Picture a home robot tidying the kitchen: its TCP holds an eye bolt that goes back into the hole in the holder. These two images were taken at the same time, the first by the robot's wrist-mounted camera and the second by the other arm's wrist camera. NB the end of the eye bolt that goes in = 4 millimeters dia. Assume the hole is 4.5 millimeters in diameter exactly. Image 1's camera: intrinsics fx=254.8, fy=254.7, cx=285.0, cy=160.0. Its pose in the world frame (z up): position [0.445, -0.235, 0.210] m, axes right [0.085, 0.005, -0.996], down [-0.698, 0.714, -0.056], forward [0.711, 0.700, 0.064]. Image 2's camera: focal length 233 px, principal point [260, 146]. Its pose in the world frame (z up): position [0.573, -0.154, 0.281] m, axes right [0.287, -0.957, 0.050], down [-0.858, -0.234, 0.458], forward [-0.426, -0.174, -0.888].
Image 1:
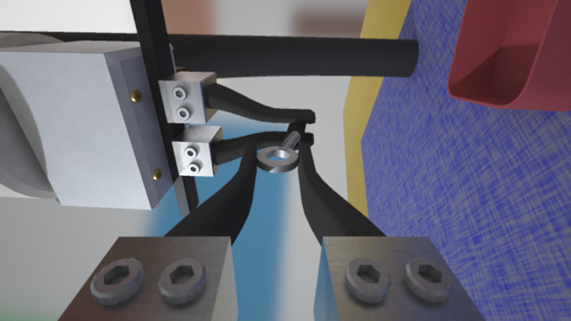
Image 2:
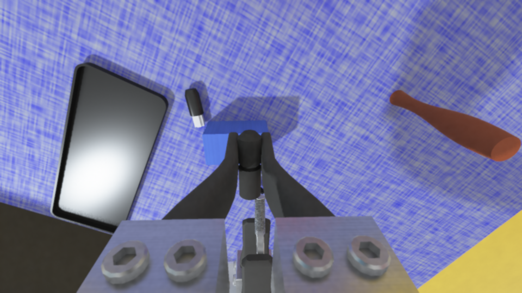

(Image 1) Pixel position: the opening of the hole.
[292, 142]
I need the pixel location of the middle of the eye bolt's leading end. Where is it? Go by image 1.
[295, 135]
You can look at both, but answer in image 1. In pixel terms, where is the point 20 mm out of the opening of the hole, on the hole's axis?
[286, 167]
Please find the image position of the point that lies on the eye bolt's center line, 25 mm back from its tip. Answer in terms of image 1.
[271, 166]
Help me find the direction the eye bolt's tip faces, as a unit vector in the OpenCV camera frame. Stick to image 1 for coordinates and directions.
[0.33, -0.44, 0.83]
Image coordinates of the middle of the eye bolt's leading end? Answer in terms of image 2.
[259, 196]
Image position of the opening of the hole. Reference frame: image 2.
[250, 194]
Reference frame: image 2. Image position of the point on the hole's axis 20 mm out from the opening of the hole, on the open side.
[250, 236]
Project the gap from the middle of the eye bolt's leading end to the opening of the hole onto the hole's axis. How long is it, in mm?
1.9 mm
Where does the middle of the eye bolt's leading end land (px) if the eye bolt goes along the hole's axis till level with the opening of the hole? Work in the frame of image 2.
[260, 192]
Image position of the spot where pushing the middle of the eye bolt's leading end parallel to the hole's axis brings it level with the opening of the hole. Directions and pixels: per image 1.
[296, 134]
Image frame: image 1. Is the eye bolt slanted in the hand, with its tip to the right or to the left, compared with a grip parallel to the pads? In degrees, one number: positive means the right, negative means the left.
20.3
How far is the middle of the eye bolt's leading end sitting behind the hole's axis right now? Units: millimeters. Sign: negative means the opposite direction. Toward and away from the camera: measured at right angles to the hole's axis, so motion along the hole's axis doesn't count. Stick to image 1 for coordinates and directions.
-3.8
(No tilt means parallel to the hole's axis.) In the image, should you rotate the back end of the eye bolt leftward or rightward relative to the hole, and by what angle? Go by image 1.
Rightward, 10.9°
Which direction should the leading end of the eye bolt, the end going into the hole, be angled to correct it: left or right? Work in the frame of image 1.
left
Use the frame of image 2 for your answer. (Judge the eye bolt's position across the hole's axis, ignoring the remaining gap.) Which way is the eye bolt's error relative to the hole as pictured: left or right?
Right
